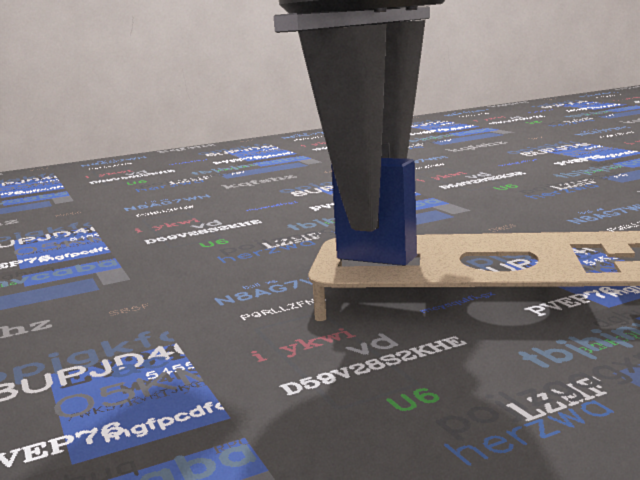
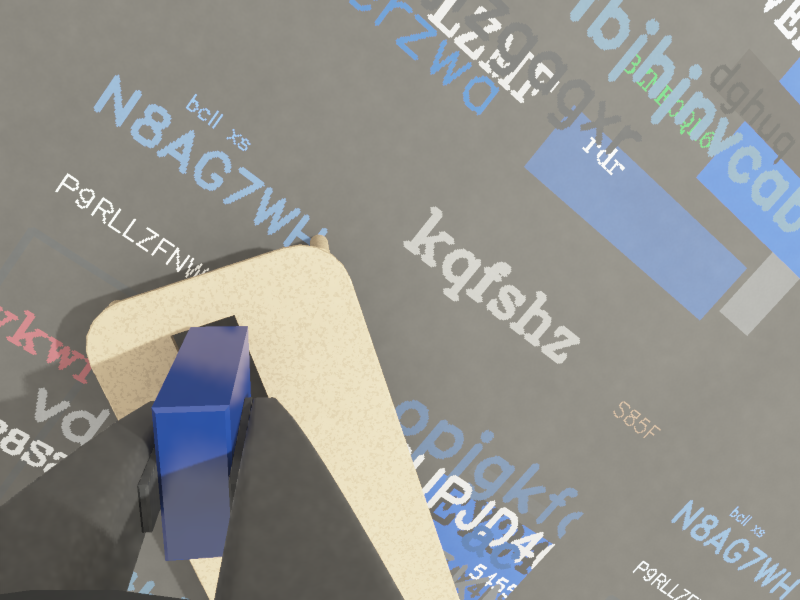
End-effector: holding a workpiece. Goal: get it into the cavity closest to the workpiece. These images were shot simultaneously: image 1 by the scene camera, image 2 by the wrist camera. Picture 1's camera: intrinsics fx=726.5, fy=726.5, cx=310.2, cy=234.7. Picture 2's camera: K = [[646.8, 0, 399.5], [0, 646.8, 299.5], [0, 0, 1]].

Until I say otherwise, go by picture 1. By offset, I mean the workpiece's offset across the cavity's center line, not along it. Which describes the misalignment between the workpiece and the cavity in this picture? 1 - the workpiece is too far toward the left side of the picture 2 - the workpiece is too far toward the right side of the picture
1
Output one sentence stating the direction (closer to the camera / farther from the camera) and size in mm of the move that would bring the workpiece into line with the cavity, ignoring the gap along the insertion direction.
Move it 1.0 mm farther from the camera.
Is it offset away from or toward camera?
Toward
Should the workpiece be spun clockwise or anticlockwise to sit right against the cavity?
anticlockwise
